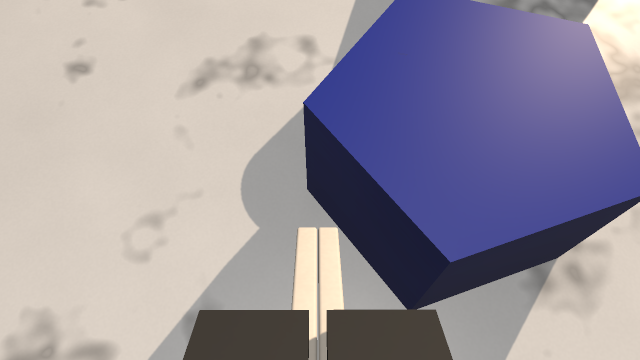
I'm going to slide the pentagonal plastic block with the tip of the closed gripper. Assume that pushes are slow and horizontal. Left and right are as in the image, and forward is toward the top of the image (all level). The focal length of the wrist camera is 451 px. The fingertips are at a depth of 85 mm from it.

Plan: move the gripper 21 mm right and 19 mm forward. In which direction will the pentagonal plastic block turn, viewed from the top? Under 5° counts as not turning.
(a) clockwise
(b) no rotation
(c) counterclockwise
b

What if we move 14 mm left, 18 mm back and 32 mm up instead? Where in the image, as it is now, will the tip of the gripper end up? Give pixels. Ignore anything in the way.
(189, 319)

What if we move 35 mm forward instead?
(318, 108)

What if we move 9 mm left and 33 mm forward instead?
(276, 114)
